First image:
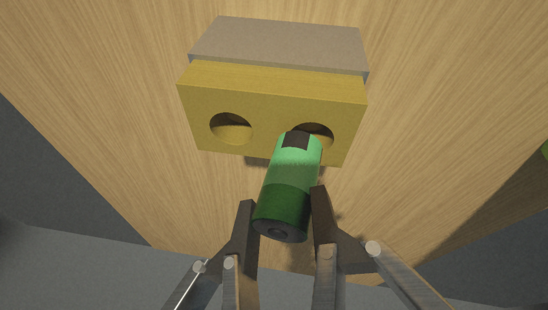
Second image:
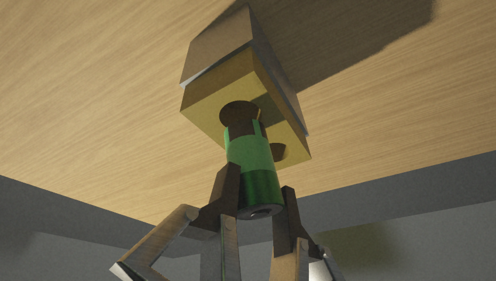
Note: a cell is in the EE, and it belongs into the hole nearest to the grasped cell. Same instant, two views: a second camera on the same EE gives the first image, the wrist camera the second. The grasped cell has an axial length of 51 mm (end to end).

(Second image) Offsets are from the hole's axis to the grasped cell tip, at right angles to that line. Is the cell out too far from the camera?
Yes
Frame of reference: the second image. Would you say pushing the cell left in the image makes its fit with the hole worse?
No
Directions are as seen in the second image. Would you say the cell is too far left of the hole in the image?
No
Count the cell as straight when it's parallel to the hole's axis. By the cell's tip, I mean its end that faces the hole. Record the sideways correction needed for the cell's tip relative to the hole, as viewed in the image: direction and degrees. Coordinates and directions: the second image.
Right, 6.0°
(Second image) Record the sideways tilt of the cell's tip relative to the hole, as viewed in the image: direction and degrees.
Left, 6.0°
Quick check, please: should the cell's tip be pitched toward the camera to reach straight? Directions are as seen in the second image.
No
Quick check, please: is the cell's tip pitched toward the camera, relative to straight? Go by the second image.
Yes
